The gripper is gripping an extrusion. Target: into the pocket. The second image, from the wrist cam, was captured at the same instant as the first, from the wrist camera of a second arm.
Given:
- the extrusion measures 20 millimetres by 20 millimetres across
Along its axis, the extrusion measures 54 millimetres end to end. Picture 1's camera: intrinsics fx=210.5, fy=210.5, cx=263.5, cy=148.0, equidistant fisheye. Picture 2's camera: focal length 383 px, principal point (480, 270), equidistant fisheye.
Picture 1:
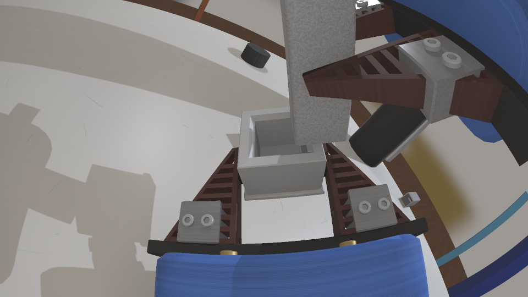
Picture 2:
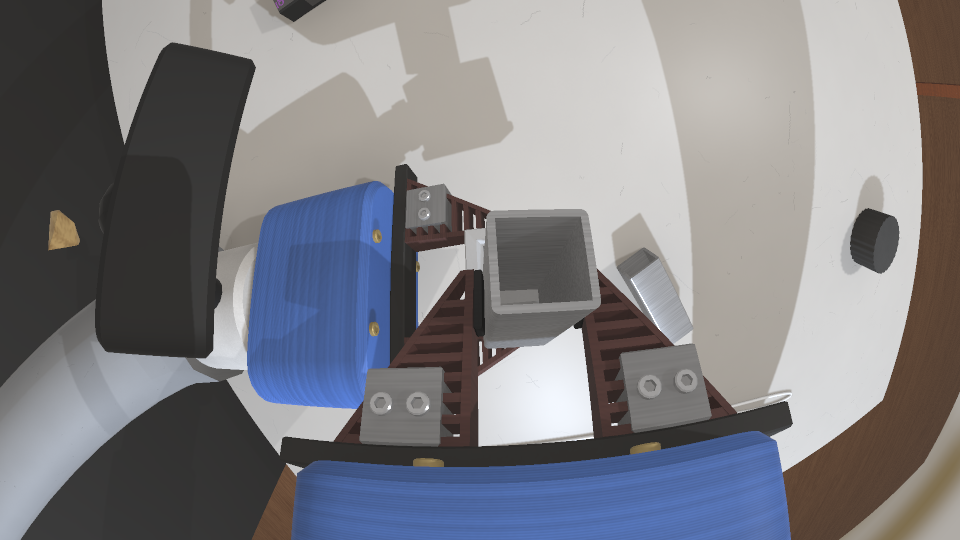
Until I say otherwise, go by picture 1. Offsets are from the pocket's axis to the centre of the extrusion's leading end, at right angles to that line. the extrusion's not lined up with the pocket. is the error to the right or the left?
to the right

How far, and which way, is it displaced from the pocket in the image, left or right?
16 mm right

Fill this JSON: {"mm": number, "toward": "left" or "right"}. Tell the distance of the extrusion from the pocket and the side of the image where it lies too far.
{"mm": 16, "toward": "right"}

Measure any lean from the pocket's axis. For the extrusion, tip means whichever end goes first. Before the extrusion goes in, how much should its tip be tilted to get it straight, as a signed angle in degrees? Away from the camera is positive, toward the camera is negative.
+9°
